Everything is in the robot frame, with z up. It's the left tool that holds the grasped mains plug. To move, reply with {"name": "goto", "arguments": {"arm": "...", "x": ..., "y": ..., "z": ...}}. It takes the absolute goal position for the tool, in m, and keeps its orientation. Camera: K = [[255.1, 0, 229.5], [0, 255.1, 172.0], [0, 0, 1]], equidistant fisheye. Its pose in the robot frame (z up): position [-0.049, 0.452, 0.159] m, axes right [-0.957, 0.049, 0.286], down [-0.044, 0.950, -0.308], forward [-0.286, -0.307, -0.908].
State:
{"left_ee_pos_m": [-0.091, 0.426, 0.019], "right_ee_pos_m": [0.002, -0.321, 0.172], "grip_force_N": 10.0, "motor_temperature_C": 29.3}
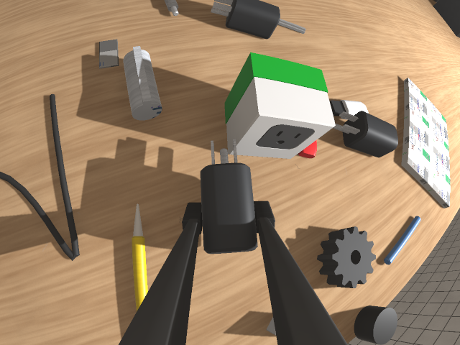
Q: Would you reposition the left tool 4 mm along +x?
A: {"name": "goto", "arguments": {"arm": "left", "x": -0.087, "y": 0.426, "z": 0.019}}
